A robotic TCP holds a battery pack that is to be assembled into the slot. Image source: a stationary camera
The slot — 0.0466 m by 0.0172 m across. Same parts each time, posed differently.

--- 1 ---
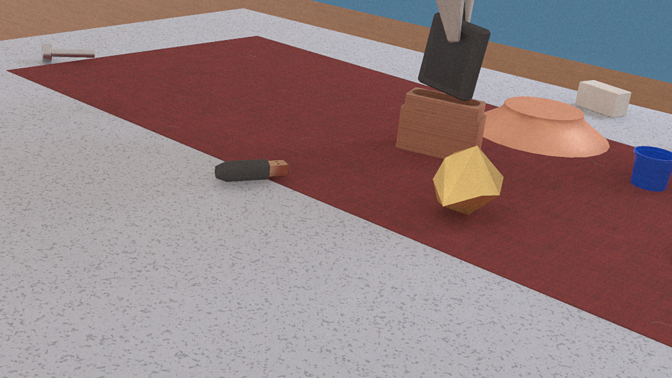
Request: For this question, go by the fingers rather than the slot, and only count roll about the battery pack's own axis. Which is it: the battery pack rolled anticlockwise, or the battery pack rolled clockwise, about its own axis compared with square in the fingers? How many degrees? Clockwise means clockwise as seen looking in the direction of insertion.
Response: clockwise, 19°
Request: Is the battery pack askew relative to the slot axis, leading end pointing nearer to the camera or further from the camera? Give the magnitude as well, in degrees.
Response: further, 2°
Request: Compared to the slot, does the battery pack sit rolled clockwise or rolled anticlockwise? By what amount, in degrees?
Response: clockwise, 18°

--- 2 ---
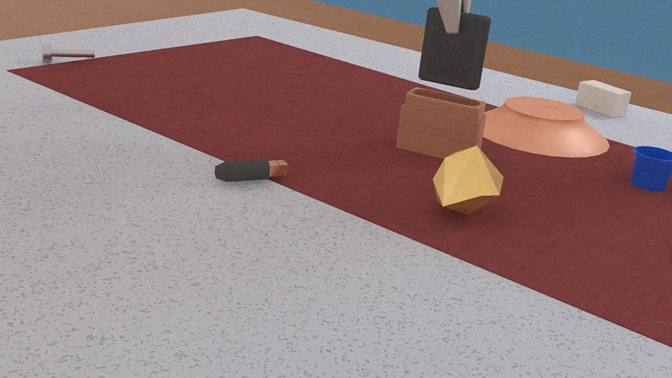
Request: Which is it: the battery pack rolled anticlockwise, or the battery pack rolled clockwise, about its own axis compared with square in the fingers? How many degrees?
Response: 0°
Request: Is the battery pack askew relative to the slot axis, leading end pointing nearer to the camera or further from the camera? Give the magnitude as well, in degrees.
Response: 0°
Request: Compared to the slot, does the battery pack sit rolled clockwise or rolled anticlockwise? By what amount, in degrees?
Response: 0°

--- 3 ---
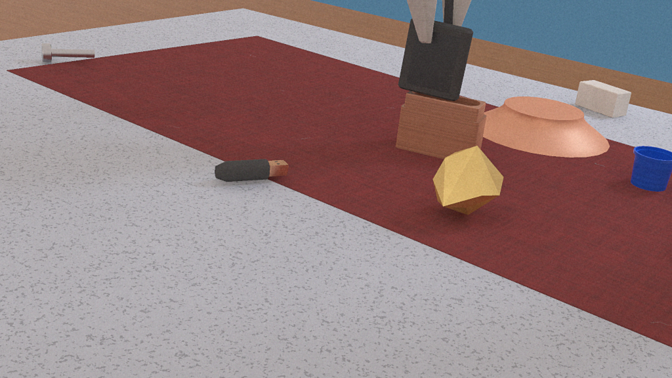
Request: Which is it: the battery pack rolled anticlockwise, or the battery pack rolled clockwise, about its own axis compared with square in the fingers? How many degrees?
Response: anticlockwise, 30°
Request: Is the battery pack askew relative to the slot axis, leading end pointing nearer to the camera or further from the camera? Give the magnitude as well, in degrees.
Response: further, 1°
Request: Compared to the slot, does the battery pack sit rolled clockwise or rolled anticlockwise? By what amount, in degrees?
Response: anticlockwise, 5°

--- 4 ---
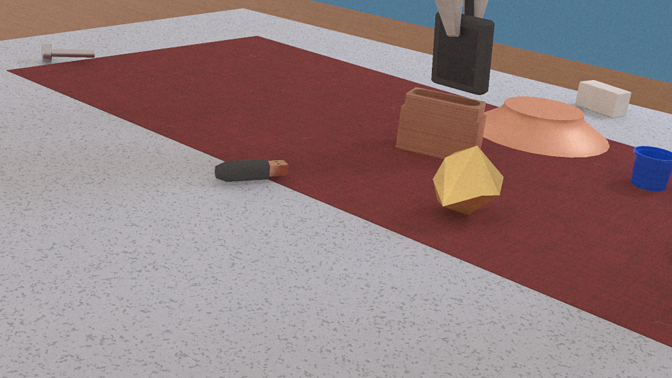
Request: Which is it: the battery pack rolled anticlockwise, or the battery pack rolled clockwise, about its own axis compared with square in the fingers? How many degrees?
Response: anticlockwise, 4°
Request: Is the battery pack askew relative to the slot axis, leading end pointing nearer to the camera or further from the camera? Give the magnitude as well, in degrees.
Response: further, 5°
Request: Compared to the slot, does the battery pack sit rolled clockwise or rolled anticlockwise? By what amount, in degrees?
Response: clockwise, 18°

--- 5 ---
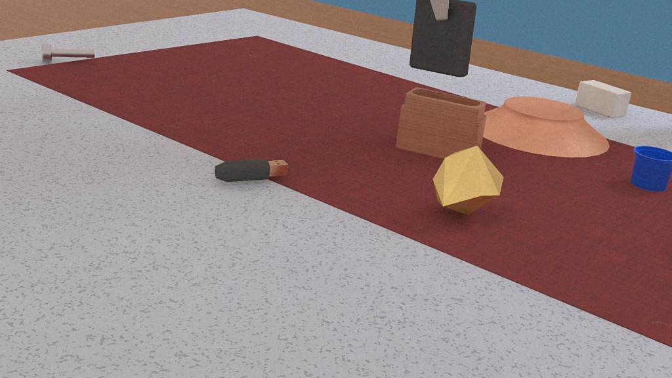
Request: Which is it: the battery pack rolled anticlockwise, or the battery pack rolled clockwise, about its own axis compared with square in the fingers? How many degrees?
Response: clockwise, 21°
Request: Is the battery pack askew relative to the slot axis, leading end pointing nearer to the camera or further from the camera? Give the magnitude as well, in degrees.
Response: nearer, 3°
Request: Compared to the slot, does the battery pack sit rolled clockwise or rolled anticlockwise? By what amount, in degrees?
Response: clockwise, 12°

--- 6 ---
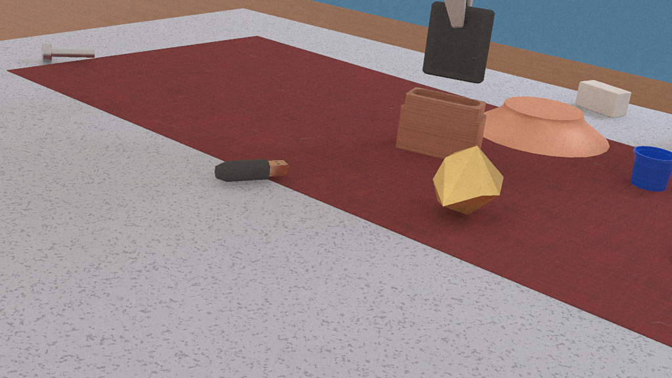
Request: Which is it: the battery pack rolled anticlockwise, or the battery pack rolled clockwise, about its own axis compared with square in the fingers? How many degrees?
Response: clockwise, 2°
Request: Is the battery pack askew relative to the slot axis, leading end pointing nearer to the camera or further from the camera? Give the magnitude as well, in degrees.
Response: 0°
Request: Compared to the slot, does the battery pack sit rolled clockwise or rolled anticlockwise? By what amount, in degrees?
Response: anticlockwise, 2°

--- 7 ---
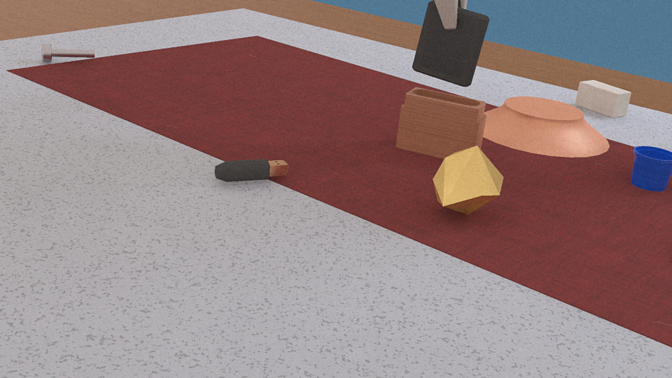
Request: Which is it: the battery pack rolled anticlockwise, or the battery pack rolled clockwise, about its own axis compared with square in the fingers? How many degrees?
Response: 0°
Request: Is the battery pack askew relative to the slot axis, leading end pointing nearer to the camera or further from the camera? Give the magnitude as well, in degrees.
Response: further, 2°
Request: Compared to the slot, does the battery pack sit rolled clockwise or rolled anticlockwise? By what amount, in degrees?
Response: 0°

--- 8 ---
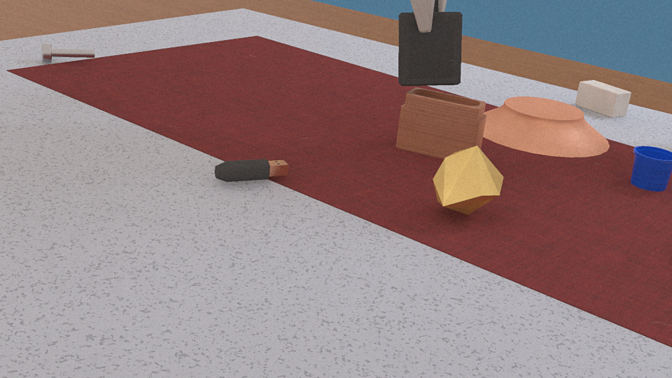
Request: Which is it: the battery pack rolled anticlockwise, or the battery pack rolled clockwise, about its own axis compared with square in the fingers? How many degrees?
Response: anticlockwise, 25°
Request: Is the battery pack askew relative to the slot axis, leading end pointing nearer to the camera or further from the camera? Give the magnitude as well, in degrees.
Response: nearer, 5°
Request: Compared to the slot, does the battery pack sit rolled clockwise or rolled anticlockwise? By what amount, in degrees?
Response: anticlockwise, 26°
